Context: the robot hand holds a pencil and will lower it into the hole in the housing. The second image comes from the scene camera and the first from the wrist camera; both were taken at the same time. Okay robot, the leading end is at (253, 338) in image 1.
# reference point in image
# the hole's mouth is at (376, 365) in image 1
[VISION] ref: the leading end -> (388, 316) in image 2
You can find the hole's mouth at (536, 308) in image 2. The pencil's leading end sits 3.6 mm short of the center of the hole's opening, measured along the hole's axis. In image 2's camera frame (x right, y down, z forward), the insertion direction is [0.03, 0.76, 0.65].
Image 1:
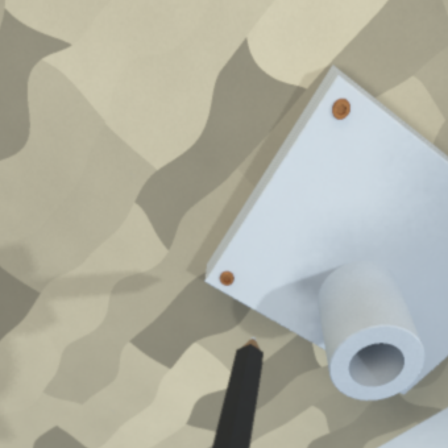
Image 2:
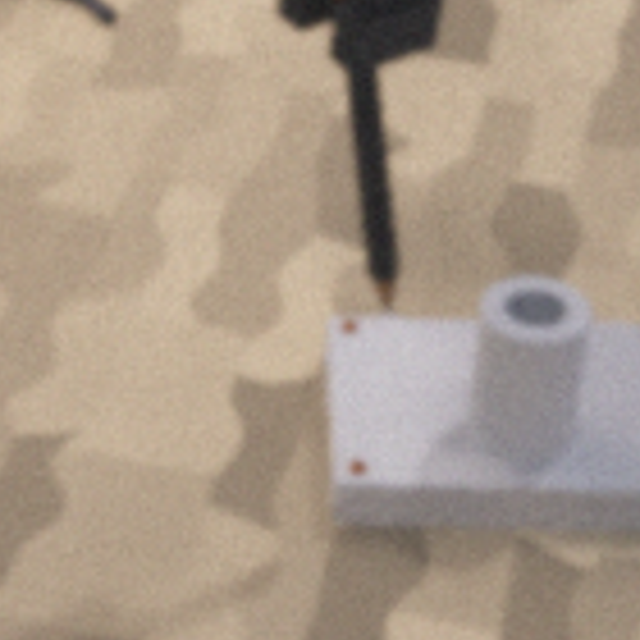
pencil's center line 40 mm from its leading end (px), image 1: (237, 416)
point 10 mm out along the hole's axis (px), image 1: (382, 387)
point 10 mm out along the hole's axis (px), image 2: (540, 275)
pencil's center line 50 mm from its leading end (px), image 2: (369, 138)
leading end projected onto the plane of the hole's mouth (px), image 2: (387, 328)
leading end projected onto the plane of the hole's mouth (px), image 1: (253, 330)
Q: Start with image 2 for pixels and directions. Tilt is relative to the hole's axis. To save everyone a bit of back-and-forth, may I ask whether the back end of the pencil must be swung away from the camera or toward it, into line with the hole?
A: Toward
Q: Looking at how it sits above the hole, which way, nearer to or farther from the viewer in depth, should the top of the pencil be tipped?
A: Toward the viewer
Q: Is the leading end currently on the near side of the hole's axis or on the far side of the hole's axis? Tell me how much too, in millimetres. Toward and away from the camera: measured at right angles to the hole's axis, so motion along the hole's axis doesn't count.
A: near side, 14.3 mm
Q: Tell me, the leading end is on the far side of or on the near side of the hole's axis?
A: near side
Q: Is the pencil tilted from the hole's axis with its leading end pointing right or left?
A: right
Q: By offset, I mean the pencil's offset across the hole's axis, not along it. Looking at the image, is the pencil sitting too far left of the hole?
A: Yes
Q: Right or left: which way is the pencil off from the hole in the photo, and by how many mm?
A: Left, 35.3 mm
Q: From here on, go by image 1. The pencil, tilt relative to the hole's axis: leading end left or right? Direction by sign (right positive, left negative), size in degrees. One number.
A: 3
